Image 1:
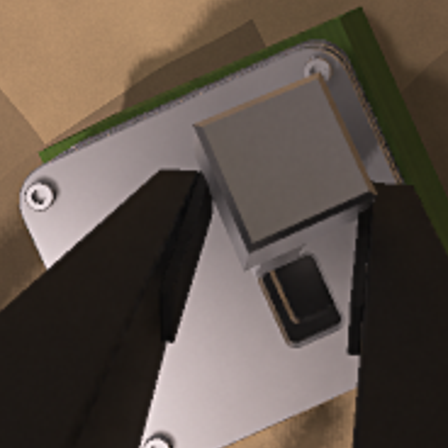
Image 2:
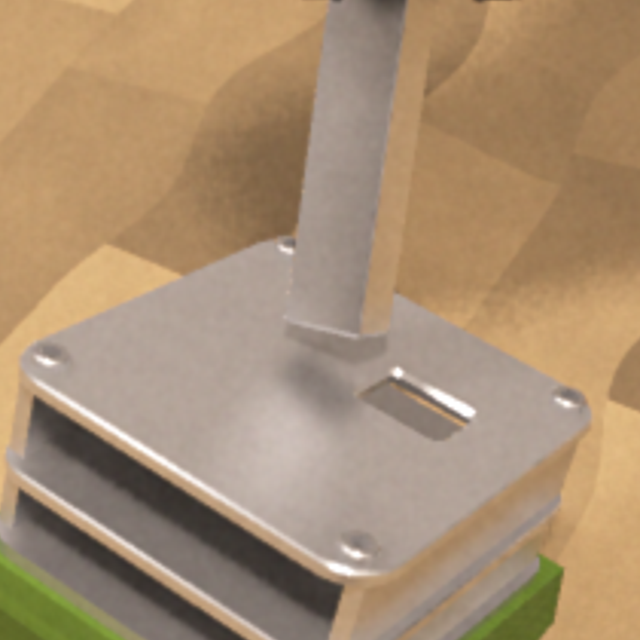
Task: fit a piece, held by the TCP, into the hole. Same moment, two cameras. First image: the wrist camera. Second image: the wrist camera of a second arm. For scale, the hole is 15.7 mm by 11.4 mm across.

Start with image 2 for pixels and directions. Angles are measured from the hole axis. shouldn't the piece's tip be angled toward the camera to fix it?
no

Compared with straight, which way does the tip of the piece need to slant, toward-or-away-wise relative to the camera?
Away from the camera

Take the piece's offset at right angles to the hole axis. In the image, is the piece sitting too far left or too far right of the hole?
Left

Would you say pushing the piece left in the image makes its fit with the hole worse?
Yes

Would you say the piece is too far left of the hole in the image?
Yes

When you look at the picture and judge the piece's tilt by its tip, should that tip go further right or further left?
The tip should go further left.

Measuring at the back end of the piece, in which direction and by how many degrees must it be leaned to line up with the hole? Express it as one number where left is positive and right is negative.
-7°

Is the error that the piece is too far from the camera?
Yes

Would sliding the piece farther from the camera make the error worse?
Yes

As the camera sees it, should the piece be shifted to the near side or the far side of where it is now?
the near side
